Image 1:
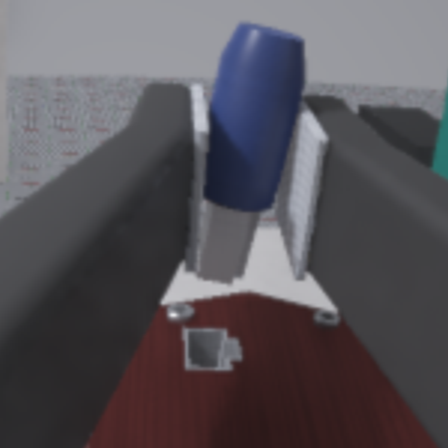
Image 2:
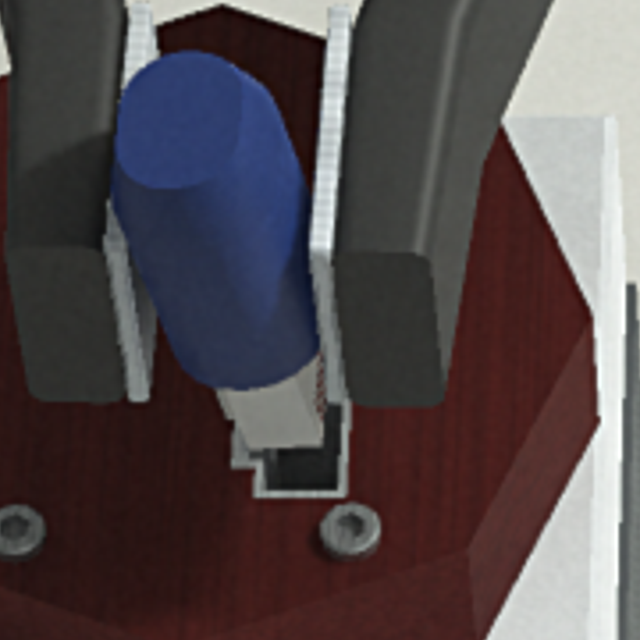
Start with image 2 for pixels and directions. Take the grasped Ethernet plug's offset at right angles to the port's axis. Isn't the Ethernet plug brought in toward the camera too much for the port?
Yes

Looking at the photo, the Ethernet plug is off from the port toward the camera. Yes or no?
Yes

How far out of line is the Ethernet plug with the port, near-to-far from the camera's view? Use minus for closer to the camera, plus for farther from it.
-5.0 mm

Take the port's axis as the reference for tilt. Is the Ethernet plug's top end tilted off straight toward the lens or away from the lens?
Toward the lens, 1.7 degrees.

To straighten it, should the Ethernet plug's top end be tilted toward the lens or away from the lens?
Away from the lens, 1.7 degrees.

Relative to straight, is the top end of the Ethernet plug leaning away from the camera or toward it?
It leans 1.7 degrees toward the camera.

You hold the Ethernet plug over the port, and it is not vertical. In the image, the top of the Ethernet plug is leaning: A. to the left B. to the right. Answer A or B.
A

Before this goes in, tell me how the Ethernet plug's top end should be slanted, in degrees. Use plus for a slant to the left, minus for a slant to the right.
-8.3°

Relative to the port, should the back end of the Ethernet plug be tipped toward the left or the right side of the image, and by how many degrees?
Toward the right side, 8.3 degrees

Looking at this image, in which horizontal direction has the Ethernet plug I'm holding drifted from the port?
To the left.

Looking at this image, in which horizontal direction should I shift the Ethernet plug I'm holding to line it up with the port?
To the right.

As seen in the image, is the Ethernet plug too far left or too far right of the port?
Too far left
